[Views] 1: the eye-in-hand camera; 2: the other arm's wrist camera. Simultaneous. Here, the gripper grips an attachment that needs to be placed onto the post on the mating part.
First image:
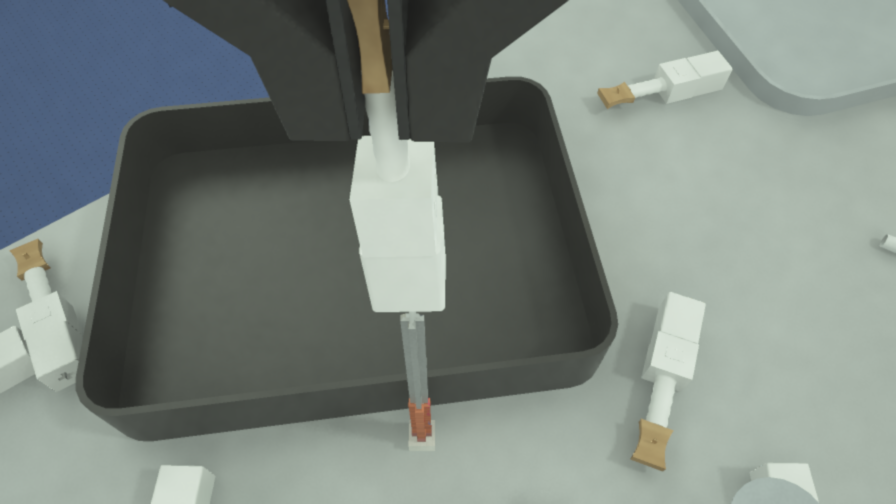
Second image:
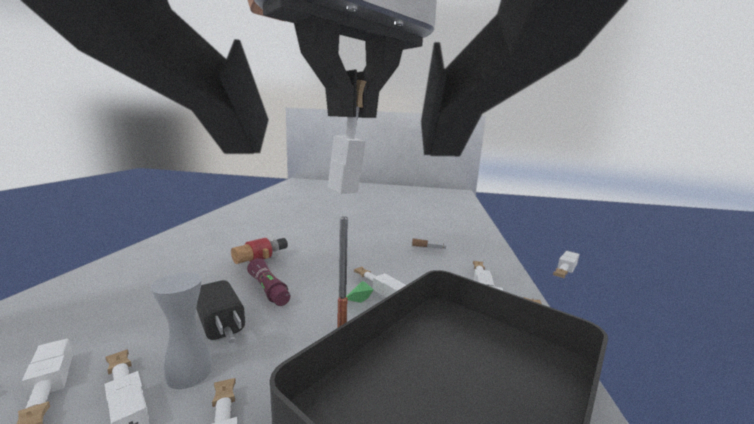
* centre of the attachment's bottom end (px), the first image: [410, 282]
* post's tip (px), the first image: [412, 315]
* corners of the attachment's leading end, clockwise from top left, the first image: [377, 256], [445, 254], [444, 311], [372, 312]
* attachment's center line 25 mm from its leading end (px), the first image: [398, 203]
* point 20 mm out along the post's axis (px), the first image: [408, 274]
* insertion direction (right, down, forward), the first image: [-0.01, 0.53, 0.85]
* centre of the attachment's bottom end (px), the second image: [342, 189]
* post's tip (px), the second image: [343, 216]
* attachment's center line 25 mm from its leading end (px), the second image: [347, 153]
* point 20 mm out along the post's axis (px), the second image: [344, 187]
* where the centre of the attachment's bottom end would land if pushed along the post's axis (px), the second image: [342, 216]
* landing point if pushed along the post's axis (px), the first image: [413, 320]

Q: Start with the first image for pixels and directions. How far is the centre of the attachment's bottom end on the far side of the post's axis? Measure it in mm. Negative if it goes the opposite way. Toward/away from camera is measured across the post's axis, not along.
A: -1

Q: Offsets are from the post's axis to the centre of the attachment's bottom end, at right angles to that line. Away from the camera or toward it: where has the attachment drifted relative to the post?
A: Toward it

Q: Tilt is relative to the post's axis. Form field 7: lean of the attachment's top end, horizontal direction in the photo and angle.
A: Left, 2.1°

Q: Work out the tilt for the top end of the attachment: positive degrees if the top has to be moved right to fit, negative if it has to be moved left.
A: +2.1°

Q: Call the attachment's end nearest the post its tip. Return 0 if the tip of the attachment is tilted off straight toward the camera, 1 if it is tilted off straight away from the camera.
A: 0

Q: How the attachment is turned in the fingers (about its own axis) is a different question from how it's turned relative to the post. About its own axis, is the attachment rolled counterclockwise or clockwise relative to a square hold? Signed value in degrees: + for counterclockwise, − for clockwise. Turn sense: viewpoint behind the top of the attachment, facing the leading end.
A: -0.2

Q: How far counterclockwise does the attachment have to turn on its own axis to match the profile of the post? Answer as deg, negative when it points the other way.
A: 0.5

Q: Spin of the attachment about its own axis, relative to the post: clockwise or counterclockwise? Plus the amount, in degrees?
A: 0.5° clockwise

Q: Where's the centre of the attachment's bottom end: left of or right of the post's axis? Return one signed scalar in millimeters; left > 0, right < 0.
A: 0

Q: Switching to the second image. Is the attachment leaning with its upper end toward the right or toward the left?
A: Its upper end is leaning toward the right.

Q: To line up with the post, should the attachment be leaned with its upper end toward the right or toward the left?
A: Its upper end should be leaned toward the left.
